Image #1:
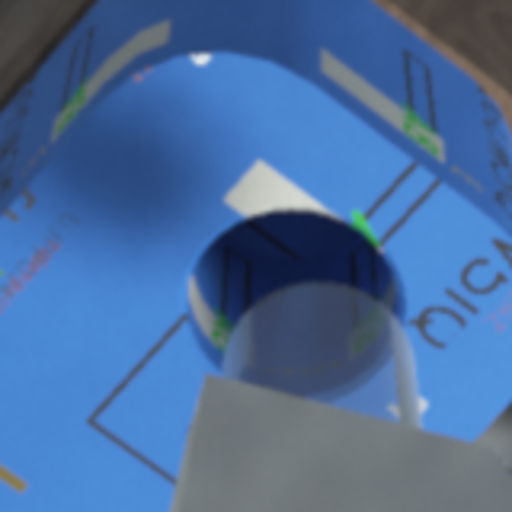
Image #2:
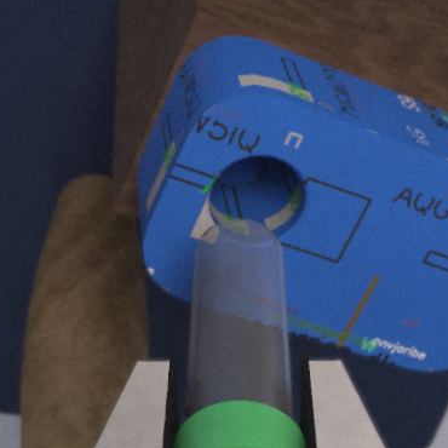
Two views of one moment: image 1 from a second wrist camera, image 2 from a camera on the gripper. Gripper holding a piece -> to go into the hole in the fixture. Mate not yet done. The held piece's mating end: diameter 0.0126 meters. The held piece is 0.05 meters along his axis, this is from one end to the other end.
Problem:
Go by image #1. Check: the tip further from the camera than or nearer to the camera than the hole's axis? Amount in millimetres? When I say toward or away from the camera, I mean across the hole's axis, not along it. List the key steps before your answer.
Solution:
Image #1: tip at (318, 366), hole at (292, 307)
Image #2: tip at (238, 252), hole at (257, 202)
Let g be the gap along the axis, d the offset away from image #1's camera, and s the offset to the right in image #1
s ≈ 1.8 mm
In image #1 it looks 3.8 mm out along the axis: 0.48 g + 0.88 d - 0.01 s = 3.8
In image #2 it looks -4.5 mm across the axis (right is positive): 1.0 d - 0.03 s = -4.5
Solving: g = 16.1 mm, d = -4.4 mm
Final answer: Nearer, 4.4 mm

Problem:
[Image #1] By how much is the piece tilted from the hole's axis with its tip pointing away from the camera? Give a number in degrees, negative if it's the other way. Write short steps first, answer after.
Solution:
If it were straight, the piece would be seen about 30° from end-on
It's seen about 24° from end-on
Its back end leans 30 - 24 = 6° nearer to the camera, so its tip points further from the camera
Final answer: +6

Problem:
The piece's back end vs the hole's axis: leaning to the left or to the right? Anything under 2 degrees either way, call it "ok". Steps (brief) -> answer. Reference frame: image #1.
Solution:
Tip at (318, 366)
10 mm back along its center line: (320, 432)
If it were straight, that would be at (319, 449)
The difference has a component of 0.7 px to the right
At about 16.22 px/mm, that's 0.7 / 16.22 = 0.0 mm
Its back end leans asin(0.0 / 10) = 0° that way
Final answer: ok
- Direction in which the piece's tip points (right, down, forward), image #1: [0.01, -0.22, 0.97]
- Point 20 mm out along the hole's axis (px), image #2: (276, 268)
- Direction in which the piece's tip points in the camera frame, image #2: [0.00, -0.53, 0.85]
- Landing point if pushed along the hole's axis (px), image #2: (226, 201)
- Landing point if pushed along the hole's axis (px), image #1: (317, 251)

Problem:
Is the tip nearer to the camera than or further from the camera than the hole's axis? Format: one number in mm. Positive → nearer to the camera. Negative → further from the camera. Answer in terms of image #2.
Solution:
+1.5

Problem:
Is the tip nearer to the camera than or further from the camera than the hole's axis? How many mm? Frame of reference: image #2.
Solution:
Nearer, 1.5 mm
